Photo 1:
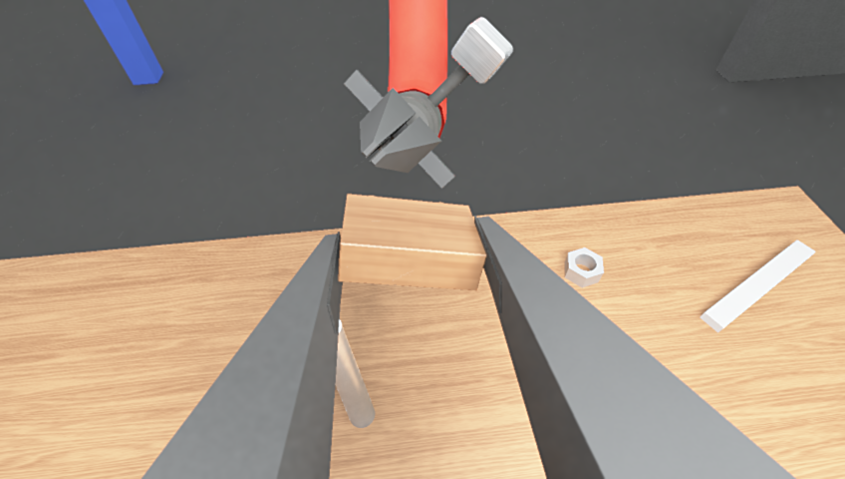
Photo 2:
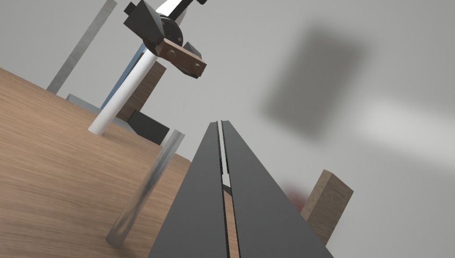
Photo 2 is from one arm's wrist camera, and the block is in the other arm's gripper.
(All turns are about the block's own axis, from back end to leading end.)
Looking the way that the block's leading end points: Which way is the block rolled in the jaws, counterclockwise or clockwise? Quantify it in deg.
Clockwise, 14°
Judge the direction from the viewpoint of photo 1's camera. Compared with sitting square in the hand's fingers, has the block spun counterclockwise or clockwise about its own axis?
Clockwise
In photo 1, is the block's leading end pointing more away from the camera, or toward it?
Away
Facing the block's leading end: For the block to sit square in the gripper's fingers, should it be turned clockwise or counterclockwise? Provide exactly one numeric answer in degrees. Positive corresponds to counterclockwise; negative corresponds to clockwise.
-14
